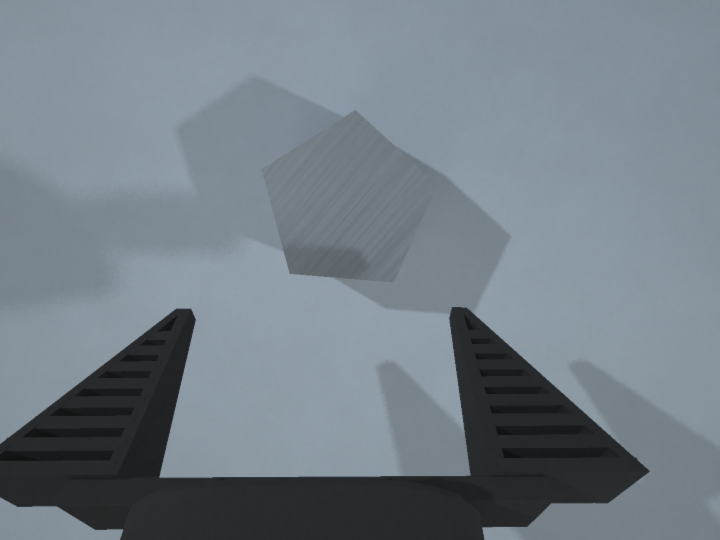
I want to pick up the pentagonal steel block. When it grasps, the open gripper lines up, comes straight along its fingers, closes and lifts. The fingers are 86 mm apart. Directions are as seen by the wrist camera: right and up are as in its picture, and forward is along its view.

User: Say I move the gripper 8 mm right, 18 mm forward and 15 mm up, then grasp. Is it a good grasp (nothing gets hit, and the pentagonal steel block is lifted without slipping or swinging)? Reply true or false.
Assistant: false

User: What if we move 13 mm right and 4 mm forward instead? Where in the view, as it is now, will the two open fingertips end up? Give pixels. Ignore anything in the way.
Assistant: (235, 312) and (485, 311)

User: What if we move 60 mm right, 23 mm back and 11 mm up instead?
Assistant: (373, 282) and (677, 281)
